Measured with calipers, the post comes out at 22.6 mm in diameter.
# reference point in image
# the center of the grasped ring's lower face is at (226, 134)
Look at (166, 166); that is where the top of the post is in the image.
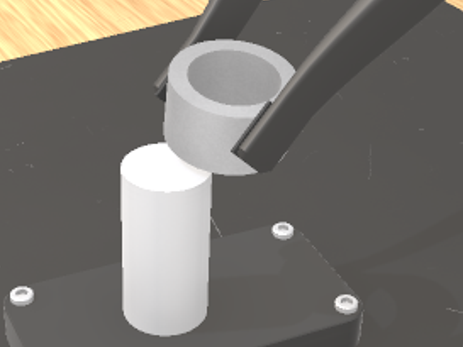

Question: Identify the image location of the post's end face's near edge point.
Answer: (164, 191)
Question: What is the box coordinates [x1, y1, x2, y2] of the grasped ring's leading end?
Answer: [163, 97, 289, 176]
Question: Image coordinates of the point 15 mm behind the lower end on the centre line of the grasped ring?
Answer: (232, 87)
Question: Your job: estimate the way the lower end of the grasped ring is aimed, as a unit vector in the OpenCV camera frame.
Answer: [-0.11, 0.74, 0.66]
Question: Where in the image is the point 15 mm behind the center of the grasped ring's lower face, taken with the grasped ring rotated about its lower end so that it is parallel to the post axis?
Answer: (228, 82)
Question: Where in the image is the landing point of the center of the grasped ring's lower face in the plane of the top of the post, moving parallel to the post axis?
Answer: (226, 147)
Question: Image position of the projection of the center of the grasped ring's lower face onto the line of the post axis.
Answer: (166, 153)
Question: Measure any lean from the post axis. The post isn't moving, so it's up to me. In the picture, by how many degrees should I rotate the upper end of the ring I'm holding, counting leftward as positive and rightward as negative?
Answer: 4°
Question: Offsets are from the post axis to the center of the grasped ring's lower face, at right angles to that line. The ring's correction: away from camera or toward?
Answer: Toward the camera.
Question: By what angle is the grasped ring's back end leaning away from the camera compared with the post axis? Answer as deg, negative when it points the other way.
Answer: -8
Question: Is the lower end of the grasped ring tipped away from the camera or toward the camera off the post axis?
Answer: away
